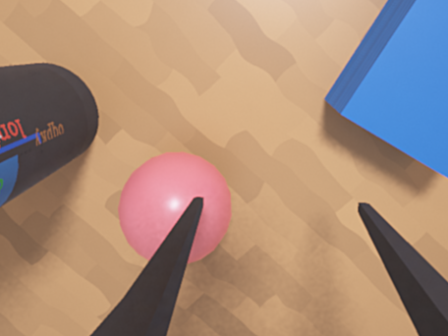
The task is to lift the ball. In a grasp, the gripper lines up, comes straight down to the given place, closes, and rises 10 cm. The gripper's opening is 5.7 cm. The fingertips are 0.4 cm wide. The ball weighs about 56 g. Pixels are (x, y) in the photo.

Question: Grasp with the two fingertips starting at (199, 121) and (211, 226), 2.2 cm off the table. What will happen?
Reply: A finger hits the ball on the way in.
